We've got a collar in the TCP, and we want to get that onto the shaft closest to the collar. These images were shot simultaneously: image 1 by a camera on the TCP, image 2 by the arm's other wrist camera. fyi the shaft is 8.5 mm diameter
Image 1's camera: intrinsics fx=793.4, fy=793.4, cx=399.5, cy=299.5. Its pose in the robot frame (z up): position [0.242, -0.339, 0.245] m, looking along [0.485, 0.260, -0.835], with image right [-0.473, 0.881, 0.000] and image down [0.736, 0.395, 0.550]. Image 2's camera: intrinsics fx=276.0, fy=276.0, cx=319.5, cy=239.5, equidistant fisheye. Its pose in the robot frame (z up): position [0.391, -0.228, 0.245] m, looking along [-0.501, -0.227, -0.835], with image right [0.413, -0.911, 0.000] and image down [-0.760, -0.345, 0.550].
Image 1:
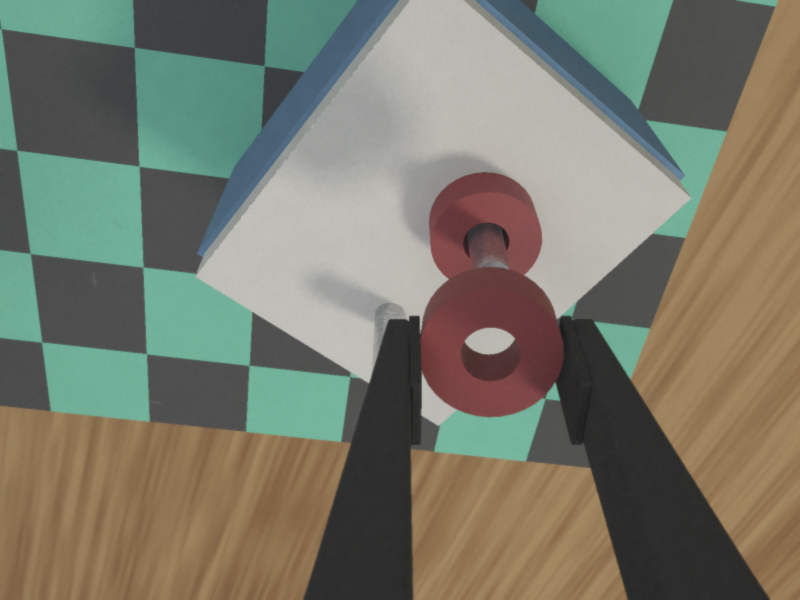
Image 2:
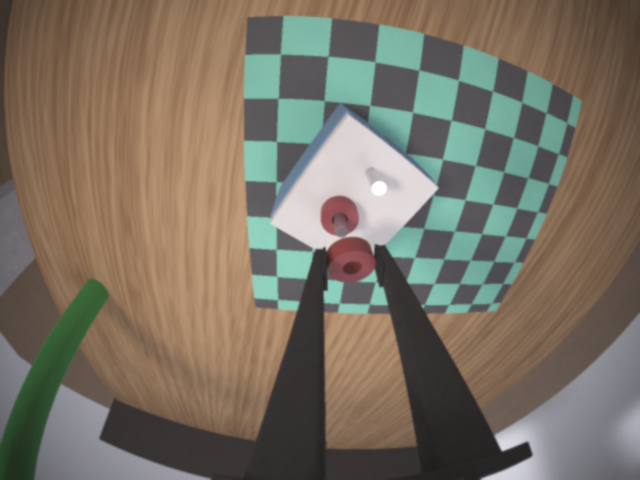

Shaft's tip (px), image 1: (492, 278)
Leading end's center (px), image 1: (488, 329)
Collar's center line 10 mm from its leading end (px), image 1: (490, 351)
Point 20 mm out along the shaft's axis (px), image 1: (502, 331)
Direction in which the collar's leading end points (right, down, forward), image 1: [0.08, -0.38, 0.92]
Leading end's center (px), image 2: (348, 253)
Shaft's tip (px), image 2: (341, 232)
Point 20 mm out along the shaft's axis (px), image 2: (343, 250)
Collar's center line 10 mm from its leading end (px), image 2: (351, 266)
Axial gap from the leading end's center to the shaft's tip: 21.0 mm
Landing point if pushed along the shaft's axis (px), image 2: (346, 233)
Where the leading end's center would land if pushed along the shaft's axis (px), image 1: (479, 273)
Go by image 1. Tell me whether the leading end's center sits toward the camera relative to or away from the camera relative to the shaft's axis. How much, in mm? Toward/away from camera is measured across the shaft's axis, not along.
Toward, 1.8 mm
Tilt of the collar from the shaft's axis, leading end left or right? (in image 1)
Right
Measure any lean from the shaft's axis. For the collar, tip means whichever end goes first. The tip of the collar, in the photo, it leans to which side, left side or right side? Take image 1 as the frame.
right
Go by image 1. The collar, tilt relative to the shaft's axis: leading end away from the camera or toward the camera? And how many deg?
Away, 11°
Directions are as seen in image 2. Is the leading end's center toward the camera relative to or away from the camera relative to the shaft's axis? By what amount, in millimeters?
Away, 1.6 mm
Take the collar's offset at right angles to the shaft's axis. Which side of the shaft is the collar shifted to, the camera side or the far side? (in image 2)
The far side, 1.6 mm.
